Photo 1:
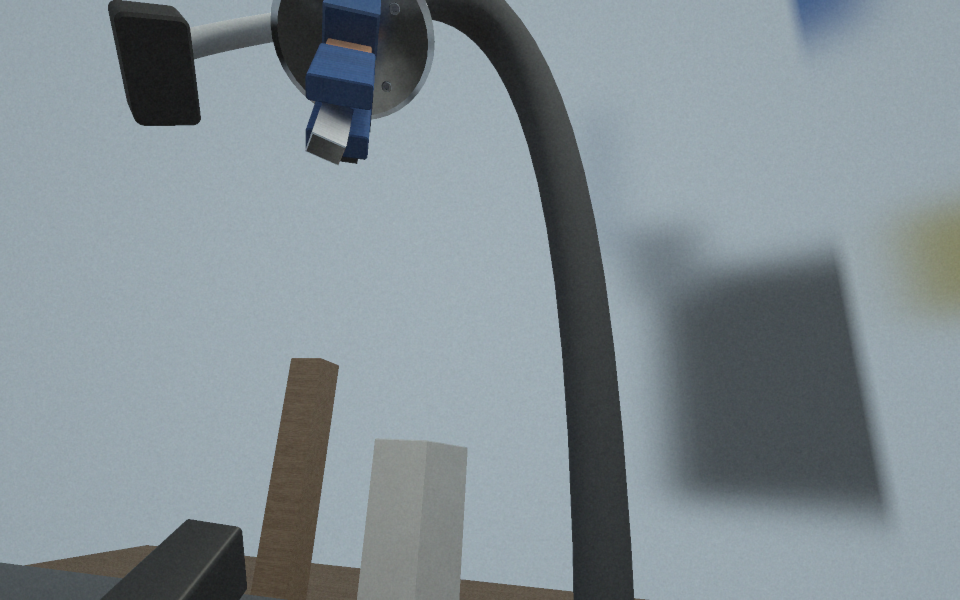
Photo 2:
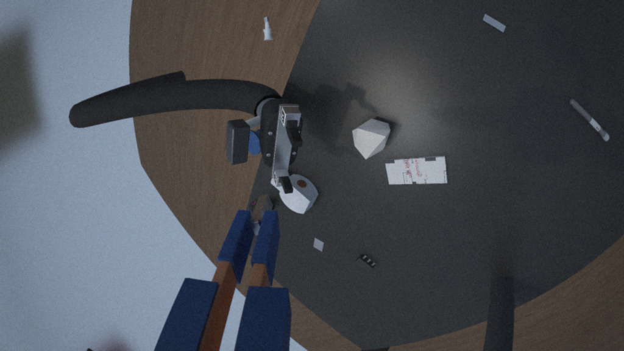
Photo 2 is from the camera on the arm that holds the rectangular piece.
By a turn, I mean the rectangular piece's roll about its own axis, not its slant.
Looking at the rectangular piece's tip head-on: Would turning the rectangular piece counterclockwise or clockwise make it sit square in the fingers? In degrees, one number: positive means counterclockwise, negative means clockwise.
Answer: 17
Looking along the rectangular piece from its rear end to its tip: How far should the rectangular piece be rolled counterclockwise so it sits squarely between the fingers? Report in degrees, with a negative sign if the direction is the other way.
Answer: -17
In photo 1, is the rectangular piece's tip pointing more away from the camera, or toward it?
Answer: toward
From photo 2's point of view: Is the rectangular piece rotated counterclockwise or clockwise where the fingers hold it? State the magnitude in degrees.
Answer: 17° counterclockwise
